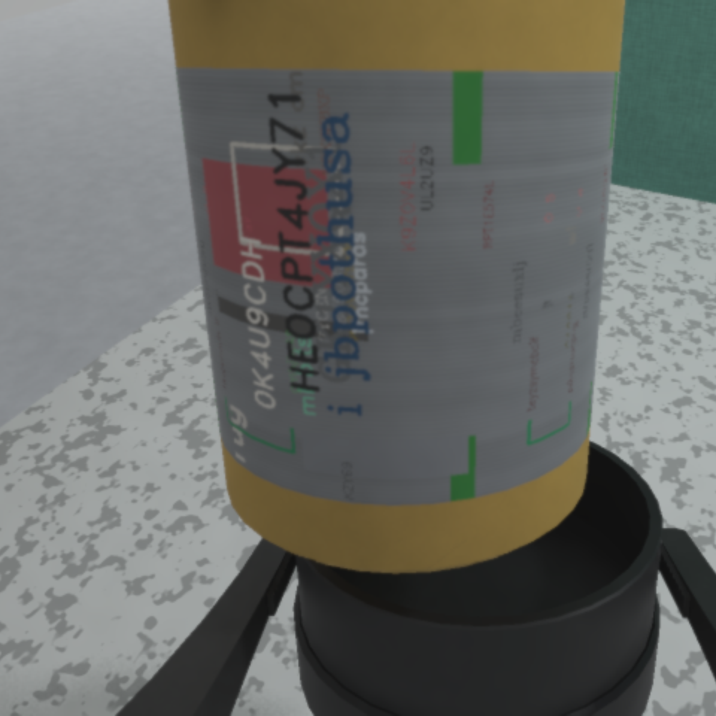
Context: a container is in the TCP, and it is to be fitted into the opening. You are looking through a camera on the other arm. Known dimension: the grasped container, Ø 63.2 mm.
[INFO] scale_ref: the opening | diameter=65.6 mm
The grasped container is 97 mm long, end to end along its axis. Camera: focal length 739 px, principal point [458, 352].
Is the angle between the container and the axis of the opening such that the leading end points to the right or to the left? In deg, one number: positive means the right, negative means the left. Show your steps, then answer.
Leading end at [409, 469]
50 mm back along its center line: [404, 190]
If it were straight, that would be at [400, 190]
The difference has a component of 3.3 px to the right
At about 6.39 px/mm, that's 3.3 / 6.39 = 0.5 mm
Its tail end leans asin(0.5 / 50) = 1° that way, so its leading end points to the left
Final answer: -1
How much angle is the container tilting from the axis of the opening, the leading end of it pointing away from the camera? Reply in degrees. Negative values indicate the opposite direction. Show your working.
Leading end at [409, 469]
50 mm back along its center line: [404, 190]
If it were straight, that would be at [400, 190]
The difference has a component of 0.6 px further from the camera
At about 1.11 px/mm, that's 0.6 / 1.11 = 0.5 mm
Its tail end leans asin(0.5 / 50) = 1° that way, so its leading end points nearer to the camera
Final answer: -1
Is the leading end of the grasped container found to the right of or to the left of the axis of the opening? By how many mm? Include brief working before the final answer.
Leading end at [409, 469], opening at [476, 498]
Gap along the axis ≈ 10.2 mm
Pushed straight in, it lands at [410, 516]
Its miss has a component of 66.2 px to the left
Scale that way ≈ 5.25 px/mm
Offset = 66.2 / 5.25 = 12.6 mm
Final answer: 12.6 mm left
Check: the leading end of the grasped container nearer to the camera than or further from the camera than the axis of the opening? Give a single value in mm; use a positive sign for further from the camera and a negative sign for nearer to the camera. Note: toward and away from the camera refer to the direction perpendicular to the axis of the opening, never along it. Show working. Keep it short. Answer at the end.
Leading end at [409, 469], opening at [476, 498]
Gap along the axis ≈ 10.2 mm
Pushed straight in, it lands at [410, 516]
Its miss has a component of 17.1 px nearer to the camera
Scale that way ≈ 2.97 px/mm
Offset = 17.1 / 2.97 = 5.8 mm
Final answer: -5.8
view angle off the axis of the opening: 57 degrees
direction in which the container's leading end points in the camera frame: [-0.01, 0.93, 0.36]
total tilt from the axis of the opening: 1 degree
